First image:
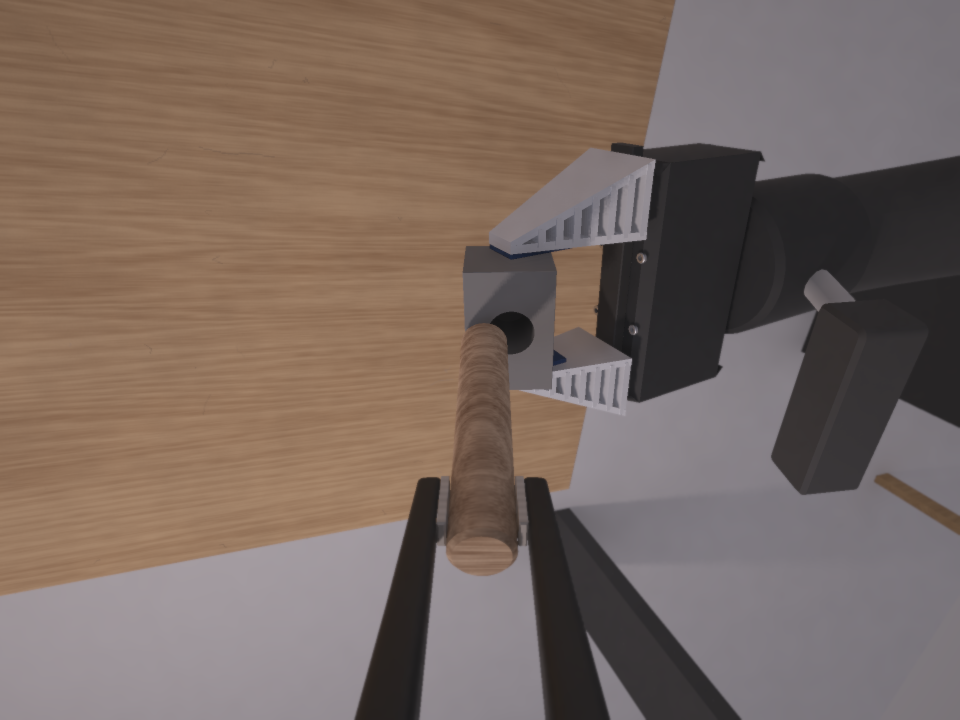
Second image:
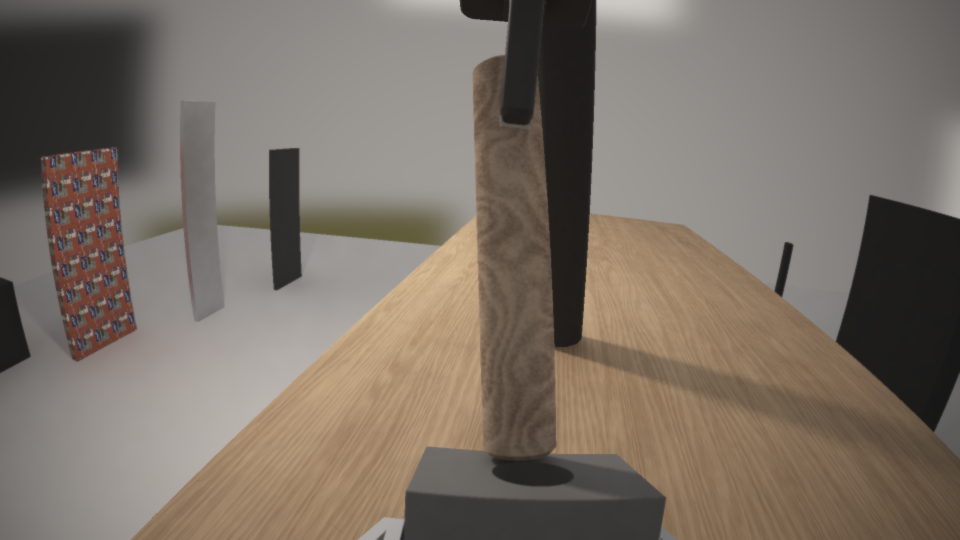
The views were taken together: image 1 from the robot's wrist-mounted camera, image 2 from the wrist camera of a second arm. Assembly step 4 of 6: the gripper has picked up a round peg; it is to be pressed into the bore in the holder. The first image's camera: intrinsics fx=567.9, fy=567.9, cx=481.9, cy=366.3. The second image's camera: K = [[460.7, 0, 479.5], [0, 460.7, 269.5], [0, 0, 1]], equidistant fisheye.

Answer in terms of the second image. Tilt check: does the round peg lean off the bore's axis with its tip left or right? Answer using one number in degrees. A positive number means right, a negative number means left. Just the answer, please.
+6
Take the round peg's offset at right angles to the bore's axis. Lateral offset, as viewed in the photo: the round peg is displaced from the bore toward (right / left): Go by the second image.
Left
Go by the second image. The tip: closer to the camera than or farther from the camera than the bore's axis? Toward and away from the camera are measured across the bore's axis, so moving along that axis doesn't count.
farther
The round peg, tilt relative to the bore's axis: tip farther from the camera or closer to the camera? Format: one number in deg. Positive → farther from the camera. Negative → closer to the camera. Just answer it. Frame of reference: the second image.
+1
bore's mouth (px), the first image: [510, 333]
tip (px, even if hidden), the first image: [484, 341]
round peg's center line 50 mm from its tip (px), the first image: [483, 424]
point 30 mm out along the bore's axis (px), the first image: [513, 370]
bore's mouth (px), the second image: [533, 473]
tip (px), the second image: [519, 452]
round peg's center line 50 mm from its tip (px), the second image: [513, 246]
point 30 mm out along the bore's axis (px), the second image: [543, 340]
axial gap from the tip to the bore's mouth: 2.1 mm
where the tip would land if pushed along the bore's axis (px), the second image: [519, 460]
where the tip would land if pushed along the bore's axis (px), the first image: [484, 338]
